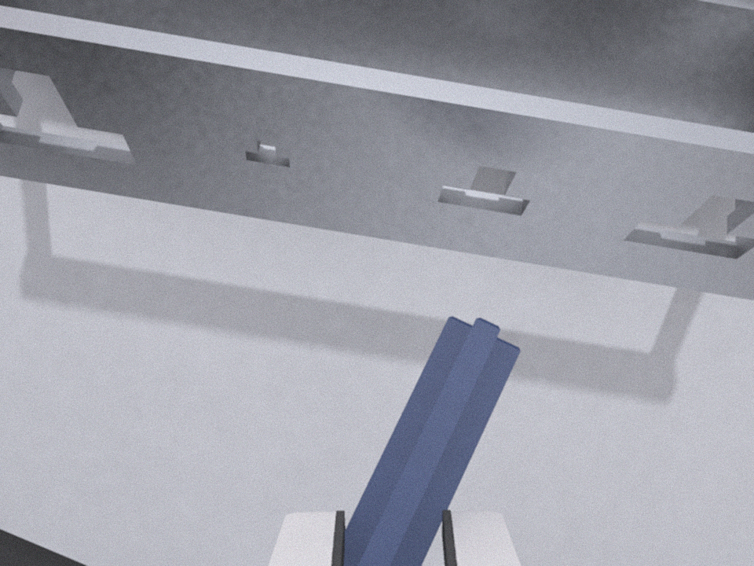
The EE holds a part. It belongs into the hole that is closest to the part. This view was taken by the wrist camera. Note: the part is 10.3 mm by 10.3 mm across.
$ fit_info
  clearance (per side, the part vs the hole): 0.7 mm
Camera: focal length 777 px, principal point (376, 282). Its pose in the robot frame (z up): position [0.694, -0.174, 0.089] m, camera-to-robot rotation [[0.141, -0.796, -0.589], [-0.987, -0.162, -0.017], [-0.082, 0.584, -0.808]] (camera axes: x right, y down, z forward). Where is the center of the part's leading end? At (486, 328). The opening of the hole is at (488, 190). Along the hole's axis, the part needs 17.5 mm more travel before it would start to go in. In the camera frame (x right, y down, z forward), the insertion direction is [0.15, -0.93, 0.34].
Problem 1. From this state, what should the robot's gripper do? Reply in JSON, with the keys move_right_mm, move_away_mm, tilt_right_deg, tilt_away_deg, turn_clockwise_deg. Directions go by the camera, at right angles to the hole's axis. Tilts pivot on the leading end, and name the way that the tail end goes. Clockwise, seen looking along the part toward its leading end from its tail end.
{"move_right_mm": -1.7, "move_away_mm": -4.7, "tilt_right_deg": 19, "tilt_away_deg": -6, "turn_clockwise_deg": 6}
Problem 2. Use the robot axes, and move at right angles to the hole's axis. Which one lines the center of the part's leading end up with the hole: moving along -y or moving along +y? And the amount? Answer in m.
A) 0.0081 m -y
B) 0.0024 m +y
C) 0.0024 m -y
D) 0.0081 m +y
B
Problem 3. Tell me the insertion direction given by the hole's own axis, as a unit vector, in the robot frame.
[0.56, 0.00, -0.83]
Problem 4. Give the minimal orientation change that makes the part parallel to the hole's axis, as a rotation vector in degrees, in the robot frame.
[15, 9, 10]
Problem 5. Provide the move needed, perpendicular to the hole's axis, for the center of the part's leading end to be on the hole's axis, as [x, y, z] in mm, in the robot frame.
[3.6, 2.4, 2.4]
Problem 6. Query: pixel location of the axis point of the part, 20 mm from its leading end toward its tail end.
(419, 471)
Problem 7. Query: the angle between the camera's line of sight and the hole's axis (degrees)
62
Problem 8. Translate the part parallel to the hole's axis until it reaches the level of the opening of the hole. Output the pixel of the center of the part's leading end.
(499, 207)
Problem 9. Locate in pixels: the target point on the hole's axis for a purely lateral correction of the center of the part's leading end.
(474, 315)
